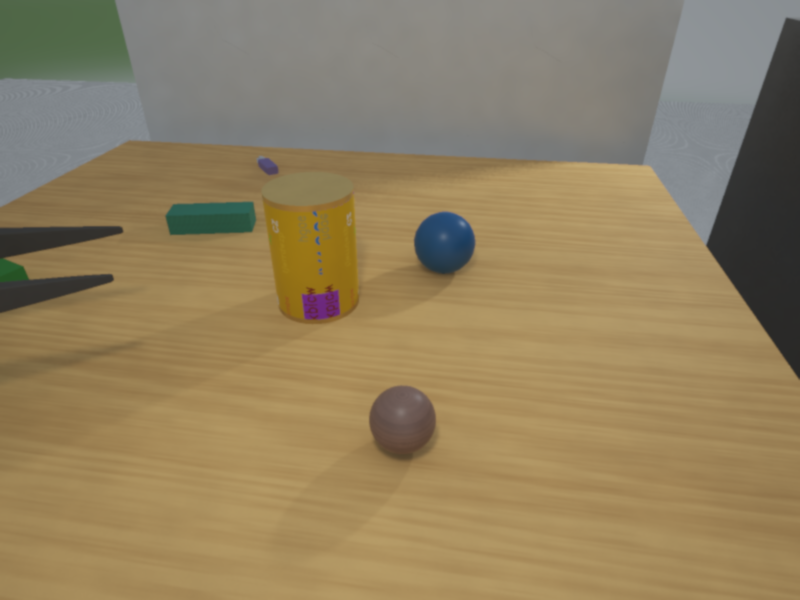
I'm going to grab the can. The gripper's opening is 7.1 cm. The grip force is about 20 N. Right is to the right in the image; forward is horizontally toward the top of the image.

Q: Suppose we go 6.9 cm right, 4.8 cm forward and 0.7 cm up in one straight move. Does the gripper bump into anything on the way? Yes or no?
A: No
